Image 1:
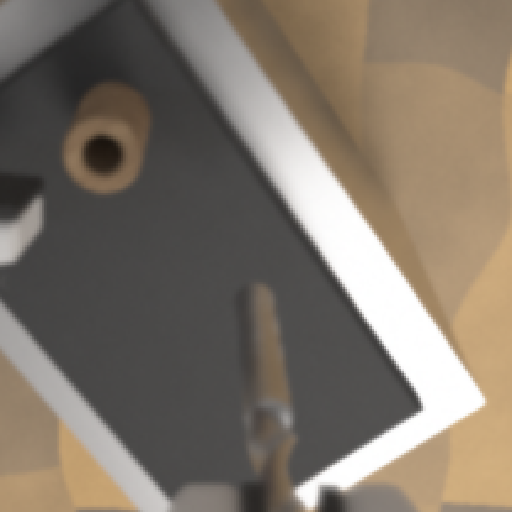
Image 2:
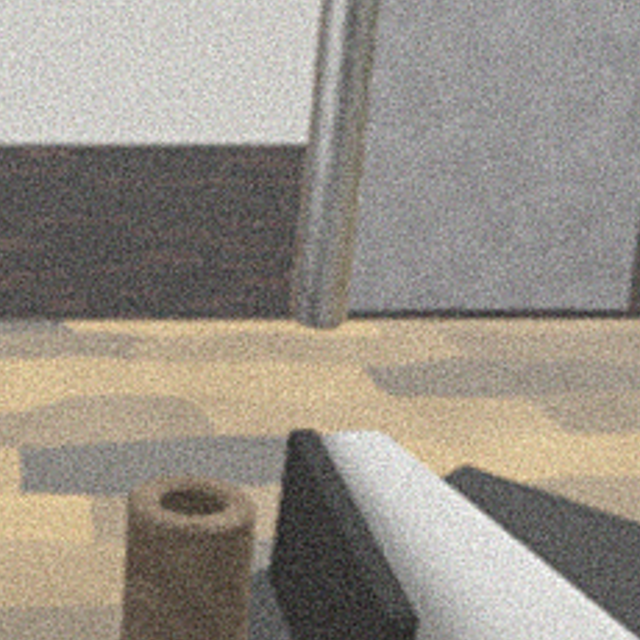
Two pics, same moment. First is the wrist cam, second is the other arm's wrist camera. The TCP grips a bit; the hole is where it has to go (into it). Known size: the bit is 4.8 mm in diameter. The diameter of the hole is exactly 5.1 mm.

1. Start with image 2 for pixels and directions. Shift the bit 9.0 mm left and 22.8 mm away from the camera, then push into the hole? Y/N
No. That move goes the wrong way. Shift the bit 9.0 mm left and 22.8 mm toward the camera. Then push it straight in.
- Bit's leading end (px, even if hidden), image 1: [254, 299]
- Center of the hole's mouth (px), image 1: [102, 155]
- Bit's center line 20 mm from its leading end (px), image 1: [263, 373]
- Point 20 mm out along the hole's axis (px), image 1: [85, 204]
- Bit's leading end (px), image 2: [317, 323]
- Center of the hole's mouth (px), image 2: [191, 498]
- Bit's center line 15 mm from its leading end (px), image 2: [334, 154]
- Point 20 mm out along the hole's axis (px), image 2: [206, 244]
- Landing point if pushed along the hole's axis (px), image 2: [311, 401]
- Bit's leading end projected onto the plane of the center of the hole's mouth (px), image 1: [252, 278]
